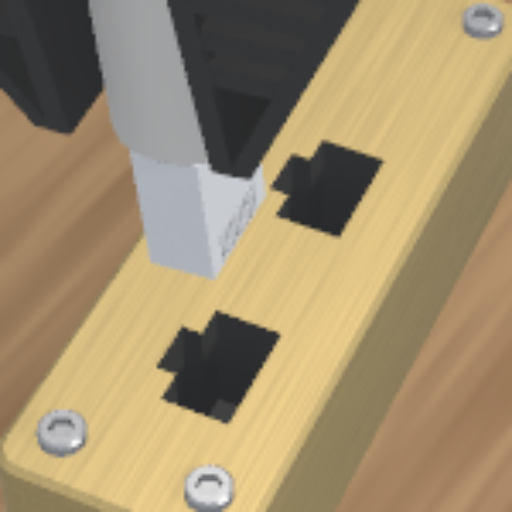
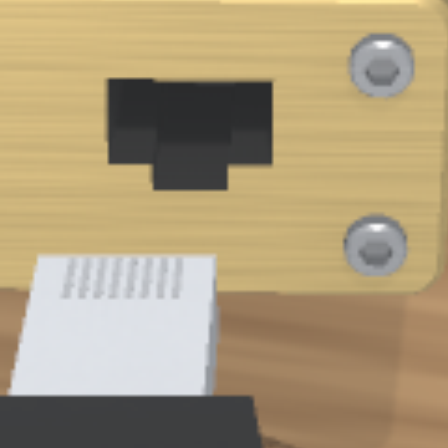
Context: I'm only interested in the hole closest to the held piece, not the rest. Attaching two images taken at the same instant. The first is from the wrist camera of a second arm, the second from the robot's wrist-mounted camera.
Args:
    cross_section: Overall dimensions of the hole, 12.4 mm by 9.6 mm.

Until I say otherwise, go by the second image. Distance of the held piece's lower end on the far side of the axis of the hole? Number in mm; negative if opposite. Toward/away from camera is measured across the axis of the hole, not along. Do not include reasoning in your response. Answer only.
3
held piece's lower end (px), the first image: (209, 230)
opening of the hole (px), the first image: (222, 366)
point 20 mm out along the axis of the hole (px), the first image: (218, 232)
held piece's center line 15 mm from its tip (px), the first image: (191, 114)
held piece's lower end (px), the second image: (129, 291)
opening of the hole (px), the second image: (189, 123)
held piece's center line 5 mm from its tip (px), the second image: (121, 349)
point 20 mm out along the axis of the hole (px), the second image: (167, 298)
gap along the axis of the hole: 16 mm
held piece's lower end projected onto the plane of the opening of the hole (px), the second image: (152, 150)
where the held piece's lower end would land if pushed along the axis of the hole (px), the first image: (212, 337)
